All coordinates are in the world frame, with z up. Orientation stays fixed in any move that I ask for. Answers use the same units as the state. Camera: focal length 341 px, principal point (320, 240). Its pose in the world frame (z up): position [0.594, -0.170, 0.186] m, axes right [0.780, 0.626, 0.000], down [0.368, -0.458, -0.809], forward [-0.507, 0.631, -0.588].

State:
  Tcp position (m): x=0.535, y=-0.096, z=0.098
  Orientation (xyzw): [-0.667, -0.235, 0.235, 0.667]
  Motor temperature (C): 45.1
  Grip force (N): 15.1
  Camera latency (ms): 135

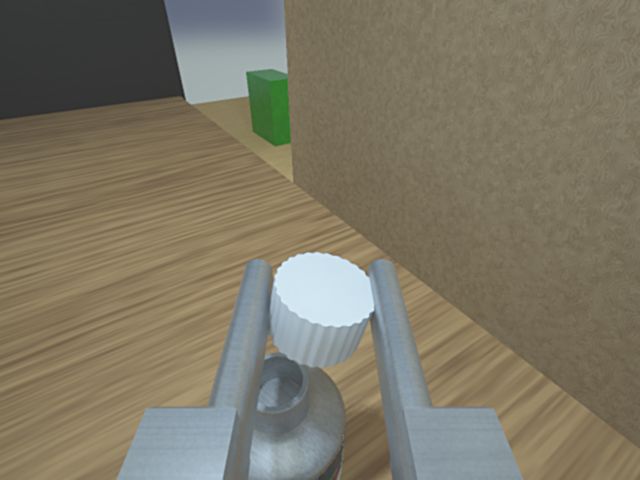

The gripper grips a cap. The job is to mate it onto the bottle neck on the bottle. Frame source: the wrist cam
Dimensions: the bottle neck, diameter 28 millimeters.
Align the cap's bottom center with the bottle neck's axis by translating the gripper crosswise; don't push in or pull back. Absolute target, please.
x=0.523, y=-0.107, z=0.098
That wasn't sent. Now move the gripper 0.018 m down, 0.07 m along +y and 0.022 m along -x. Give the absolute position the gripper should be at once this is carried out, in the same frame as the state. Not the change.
x=0.513, y=-0.026, z=0.080
